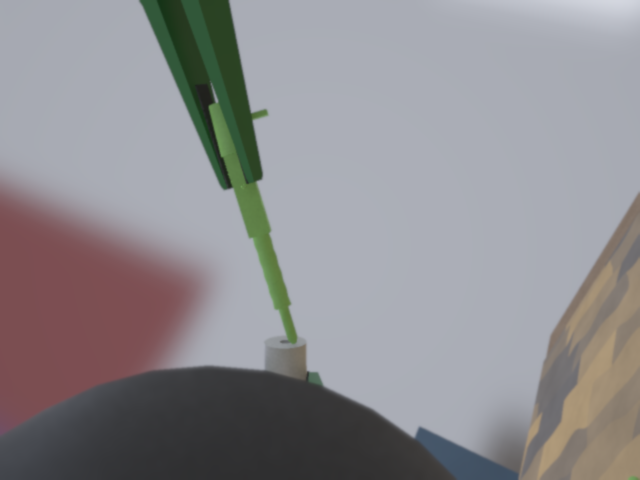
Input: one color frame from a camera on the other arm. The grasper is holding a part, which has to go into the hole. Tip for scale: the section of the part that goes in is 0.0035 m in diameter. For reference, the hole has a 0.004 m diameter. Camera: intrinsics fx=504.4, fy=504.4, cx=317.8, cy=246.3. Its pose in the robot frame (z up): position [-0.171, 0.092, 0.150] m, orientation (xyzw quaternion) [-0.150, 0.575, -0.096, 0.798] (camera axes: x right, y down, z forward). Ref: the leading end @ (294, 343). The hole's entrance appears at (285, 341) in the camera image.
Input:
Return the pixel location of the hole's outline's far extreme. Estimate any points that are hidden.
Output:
(285, 339)
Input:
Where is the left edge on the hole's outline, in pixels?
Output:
(279, 341)
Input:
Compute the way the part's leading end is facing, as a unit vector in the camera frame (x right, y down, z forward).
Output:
[0.28, 0.95, 0.17]
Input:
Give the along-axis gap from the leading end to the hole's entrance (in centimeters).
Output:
0.04 cm
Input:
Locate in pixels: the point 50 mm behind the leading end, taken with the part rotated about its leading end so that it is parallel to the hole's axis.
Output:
(293, 194)
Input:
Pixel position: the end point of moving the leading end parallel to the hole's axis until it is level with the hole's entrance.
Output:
(294, 344)
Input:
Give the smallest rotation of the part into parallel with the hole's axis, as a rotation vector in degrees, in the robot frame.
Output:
[14, 1, 8]
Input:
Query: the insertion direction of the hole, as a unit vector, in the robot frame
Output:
[0.09, 0.94, -0.31]
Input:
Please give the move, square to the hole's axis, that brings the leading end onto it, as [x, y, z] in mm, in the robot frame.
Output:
[1.7, 1.1, 3.8]
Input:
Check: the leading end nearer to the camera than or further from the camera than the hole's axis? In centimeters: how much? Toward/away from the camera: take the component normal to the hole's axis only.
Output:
nearer, 0.30 cm
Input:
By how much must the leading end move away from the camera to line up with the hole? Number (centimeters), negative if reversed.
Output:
0.30
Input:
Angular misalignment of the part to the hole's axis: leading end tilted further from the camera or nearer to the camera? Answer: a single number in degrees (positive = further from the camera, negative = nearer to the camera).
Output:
2
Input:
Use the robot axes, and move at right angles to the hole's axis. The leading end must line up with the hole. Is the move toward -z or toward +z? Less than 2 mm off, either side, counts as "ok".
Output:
+z
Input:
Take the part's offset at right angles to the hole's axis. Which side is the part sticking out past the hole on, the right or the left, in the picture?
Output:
right
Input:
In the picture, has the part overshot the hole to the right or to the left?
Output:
It has overshot to the right.
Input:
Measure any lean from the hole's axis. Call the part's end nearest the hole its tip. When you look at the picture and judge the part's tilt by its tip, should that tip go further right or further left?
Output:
The tip should go further left.
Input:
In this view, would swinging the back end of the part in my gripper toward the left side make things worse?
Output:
Yes
